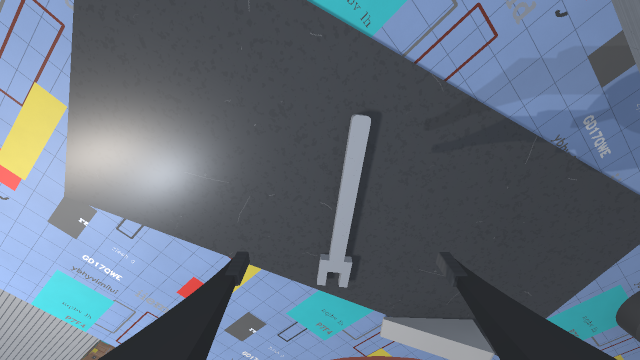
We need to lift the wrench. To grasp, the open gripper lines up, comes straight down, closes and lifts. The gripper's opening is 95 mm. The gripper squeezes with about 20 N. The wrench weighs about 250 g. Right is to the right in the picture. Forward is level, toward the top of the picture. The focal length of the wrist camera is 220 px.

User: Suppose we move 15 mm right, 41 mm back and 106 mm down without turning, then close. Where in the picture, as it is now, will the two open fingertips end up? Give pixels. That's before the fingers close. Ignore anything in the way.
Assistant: (300, 217) and (393, 217)

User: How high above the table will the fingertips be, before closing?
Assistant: 4 mm

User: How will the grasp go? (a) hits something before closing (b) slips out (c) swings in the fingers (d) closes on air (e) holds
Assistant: e

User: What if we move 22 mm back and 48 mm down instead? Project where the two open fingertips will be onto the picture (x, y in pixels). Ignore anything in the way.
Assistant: (272, 235) and (400, 235)

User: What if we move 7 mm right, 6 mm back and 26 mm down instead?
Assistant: (275, 235) and (426, 236)

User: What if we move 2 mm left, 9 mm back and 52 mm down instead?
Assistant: (270, 217) and (398, 217)

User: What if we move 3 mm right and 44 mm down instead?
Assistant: (273, 212) and (410, 212)
